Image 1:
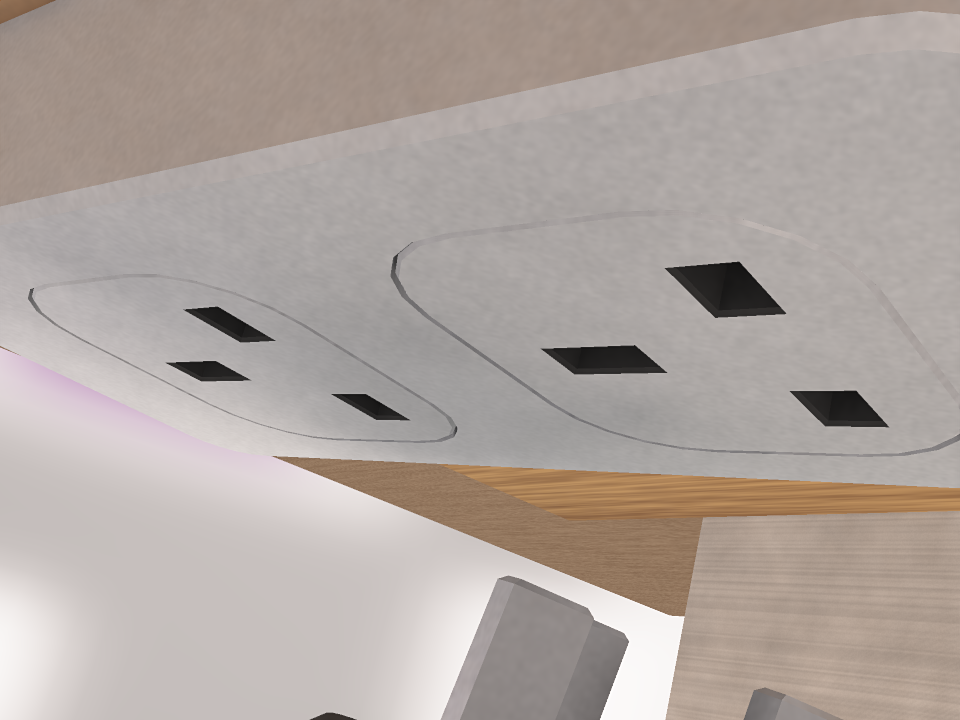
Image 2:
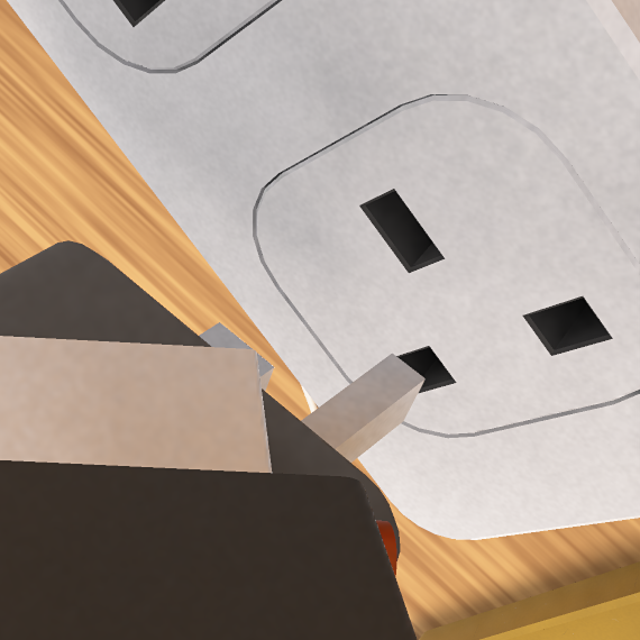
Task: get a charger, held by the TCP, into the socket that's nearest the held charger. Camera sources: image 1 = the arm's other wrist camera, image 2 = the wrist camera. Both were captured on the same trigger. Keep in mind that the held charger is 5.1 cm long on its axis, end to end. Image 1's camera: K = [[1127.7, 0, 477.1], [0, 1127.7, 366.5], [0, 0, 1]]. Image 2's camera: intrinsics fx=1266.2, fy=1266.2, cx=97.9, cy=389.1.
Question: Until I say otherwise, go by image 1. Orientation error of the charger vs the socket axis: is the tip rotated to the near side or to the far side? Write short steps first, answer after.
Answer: If it were straight, the charger would be seen about 82° from end-on
It's seen about 88° from end-on
Its rear end leans 88 - 82 = 6° to the far side, so its tip points to the near side
So: near side

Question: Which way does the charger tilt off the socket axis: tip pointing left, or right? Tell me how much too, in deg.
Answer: 9° right

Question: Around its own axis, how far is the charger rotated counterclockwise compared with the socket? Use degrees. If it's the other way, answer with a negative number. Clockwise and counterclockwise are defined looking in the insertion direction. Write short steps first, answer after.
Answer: Across its tip, its midline runs from (472, 564) to (773, 695)
Matched to the socket, that would run from (529, 584) to (706, 670)
So it's rolled about 33° counterclockwise
So: 33

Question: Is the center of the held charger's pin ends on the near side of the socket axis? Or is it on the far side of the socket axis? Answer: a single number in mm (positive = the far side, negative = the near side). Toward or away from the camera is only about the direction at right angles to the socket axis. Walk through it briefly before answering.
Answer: Image 1: tip at (627, 632), socket at (679, 358)
Image 2: tip at (297, 397), socket at (440, 284)
Let g be the gap along the axis, d the offset away from image 1's camera, and s the offset to the right in image 1
s ≈ 0.3 mm
In image 1 it looks 22.4 mm out along the axis: 0.93 g + 0.37 d = 22.4
In image 2 it looks -3.9 mm across the axis (right is positive): -0.81 d + 0.59 s = -3.9
Solving: g = 22.1 mm, d = 5.0 mm
So: 5.0
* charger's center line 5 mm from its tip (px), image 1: (605, 691)
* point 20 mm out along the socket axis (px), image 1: (631, 595)
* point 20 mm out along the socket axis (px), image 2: (348, 394)
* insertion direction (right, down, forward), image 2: [0.61, -0.61, 0.50]
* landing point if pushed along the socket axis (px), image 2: (400, 279)
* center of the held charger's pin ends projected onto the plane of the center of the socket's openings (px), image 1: (678, 380)
